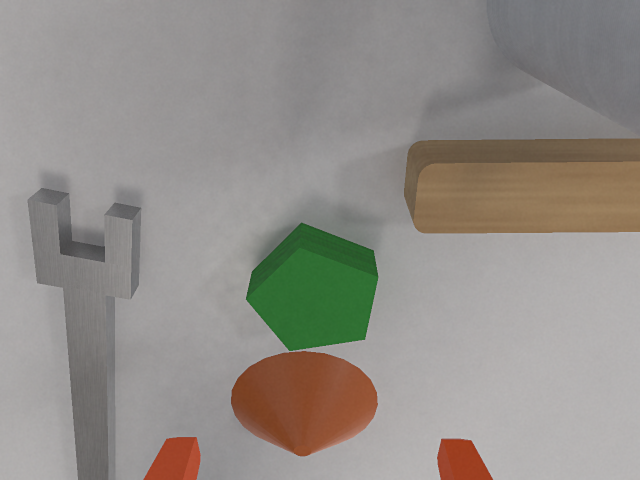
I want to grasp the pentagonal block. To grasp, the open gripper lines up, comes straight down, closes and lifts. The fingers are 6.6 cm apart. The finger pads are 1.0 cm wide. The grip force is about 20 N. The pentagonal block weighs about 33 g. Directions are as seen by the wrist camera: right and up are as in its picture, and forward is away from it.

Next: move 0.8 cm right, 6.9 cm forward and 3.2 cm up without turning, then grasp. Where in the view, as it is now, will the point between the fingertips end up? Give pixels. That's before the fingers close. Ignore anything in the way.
[337, 297]

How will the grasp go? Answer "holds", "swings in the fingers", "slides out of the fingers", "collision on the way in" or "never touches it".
collision on the way in
